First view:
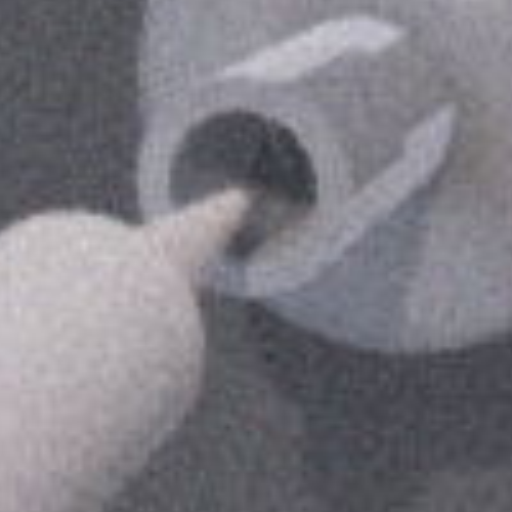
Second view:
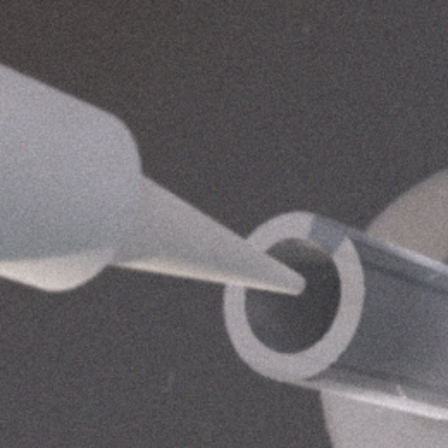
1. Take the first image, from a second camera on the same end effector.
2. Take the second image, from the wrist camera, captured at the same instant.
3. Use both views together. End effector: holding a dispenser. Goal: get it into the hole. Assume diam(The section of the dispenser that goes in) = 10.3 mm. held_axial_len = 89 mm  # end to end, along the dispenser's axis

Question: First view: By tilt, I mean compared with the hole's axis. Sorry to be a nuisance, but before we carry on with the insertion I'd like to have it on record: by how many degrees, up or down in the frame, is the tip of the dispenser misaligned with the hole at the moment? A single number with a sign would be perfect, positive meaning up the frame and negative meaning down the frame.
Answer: +2°
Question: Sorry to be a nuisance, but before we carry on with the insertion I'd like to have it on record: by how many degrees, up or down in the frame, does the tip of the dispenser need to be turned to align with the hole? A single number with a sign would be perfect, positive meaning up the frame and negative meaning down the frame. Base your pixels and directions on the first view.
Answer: -2°
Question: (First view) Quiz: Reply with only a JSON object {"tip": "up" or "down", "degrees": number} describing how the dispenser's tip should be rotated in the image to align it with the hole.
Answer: {"tip": "down", "degrees": 2}
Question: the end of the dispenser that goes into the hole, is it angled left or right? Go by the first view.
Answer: left
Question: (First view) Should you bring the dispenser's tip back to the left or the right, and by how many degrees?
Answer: The right, 2°
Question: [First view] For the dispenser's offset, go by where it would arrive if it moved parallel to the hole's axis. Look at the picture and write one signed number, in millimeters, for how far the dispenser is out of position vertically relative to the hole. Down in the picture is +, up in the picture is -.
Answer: +1 mm
